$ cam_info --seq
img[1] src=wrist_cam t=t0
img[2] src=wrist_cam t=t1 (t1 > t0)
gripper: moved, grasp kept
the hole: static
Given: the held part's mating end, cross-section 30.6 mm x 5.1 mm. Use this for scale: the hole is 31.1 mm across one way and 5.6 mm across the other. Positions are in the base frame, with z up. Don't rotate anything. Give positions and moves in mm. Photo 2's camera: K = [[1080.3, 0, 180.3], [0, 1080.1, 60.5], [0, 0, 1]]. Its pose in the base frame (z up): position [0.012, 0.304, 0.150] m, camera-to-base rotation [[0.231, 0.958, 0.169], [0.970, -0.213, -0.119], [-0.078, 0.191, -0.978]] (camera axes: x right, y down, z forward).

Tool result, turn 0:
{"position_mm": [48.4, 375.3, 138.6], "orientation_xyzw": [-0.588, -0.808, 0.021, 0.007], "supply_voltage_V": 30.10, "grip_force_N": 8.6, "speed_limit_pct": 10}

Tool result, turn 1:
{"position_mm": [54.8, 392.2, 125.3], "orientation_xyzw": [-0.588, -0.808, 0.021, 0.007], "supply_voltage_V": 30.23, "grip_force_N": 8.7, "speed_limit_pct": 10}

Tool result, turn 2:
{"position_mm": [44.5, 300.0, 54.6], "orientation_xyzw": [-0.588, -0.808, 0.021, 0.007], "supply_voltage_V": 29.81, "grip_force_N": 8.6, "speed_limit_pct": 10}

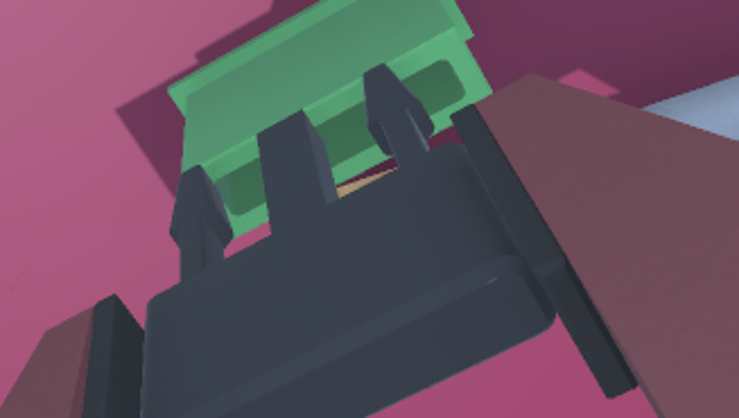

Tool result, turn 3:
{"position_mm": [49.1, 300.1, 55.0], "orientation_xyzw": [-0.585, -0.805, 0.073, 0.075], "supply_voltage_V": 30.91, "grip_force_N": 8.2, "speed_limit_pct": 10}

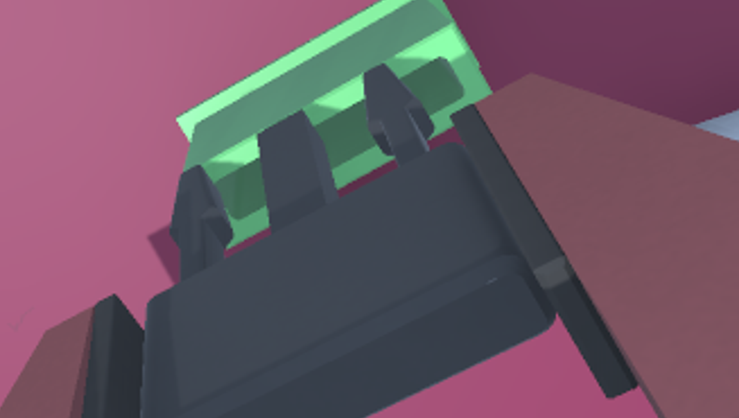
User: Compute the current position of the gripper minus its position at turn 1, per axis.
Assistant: [-5.7, -92.1, -70.3]
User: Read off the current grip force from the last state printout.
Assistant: 8.2 N
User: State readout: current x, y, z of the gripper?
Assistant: [49.1, 300.1, 55.0]
